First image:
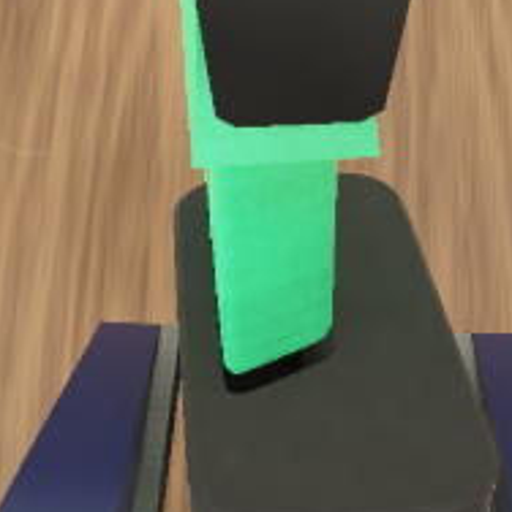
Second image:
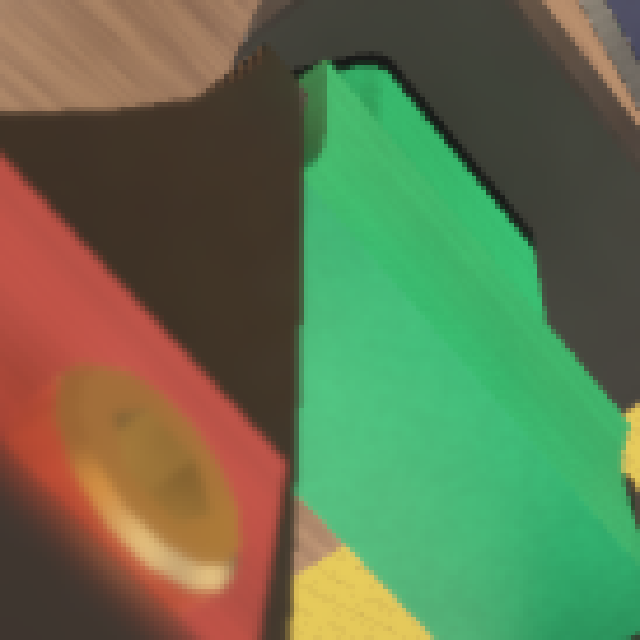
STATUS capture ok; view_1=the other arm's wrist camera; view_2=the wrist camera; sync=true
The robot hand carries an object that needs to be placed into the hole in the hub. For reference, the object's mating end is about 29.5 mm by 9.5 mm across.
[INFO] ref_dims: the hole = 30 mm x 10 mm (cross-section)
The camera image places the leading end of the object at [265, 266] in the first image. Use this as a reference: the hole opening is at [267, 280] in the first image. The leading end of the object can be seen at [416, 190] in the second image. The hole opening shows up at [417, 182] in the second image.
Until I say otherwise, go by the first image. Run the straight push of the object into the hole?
Yes. It's lined up and straight, so guide it straight in.
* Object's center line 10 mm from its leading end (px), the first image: [263, 177]
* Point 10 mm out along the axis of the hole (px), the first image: [267, 192]
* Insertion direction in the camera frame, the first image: [-0.02, 0.89, 0.45]
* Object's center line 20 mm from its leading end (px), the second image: [413, 286]
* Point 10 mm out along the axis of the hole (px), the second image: [417, 224]
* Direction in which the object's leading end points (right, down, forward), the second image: [0.01, -0.37, 0.93]
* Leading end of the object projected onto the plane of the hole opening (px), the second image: [416, 183]
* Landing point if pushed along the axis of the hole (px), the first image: [265, 280]
